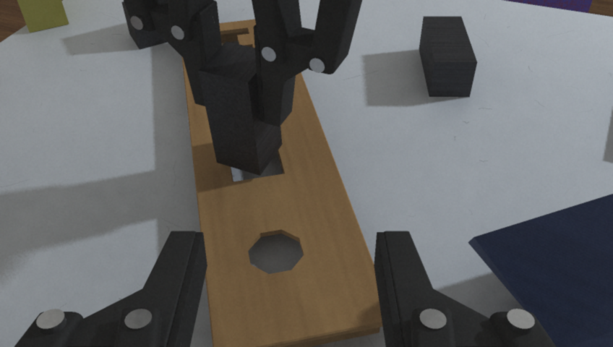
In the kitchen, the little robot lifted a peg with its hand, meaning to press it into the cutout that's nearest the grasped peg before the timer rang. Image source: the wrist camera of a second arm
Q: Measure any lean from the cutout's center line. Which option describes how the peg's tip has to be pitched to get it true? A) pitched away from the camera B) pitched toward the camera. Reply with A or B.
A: B

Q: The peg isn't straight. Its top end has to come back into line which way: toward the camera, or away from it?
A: away

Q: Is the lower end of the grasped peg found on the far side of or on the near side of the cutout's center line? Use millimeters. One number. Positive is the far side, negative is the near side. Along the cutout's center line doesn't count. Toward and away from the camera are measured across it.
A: +1.7

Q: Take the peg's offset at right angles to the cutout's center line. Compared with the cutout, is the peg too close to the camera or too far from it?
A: Too far

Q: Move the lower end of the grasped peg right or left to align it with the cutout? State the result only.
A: Right

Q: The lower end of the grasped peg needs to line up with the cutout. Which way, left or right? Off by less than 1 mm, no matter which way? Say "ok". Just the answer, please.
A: Right

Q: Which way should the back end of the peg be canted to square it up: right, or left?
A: It should be canted right.
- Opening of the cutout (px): [254, 160]
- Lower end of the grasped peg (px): [249, 153]
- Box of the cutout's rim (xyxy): [227, 141, 283, 180]
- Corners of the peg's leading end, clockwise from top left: [240, 132], [282, 144], [260, 175], [216, 162]
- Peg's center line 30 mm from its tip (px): [240, 85]
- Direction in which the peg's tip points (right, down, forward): [0.04, 0.71, 0.71]
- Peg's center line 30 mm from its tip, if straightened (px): [242, 83]
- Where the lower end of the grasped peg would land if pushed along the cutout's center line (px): [250, 157]
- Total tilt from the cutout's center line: 2 degrees
